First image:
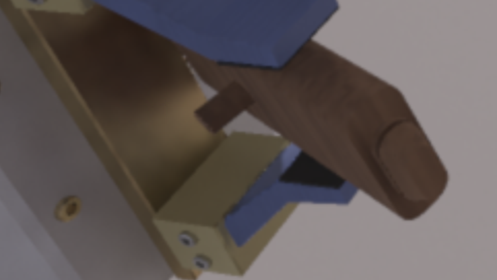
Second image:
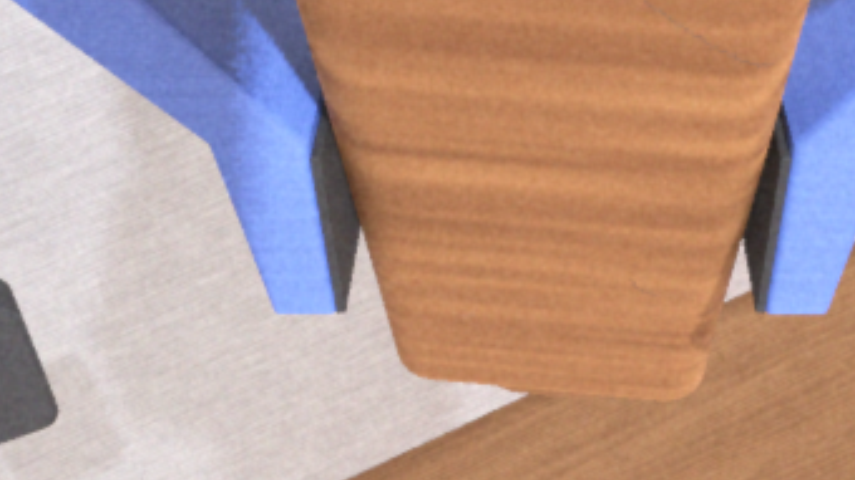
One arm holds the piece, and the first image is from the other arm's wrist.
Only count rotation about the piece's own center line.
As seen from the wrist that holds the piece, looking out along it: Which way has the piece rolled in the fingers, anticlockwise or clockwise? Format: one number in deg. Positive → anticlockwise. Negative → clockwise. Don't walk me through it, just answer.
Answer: -6

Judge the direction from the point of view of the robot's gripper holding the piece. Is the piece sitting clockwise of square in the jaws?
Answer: Yes

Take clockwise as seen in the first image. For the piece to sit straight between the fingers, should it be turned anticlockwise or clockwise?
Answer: Clockwise

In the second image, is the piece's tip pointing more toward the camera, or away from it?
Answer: Away
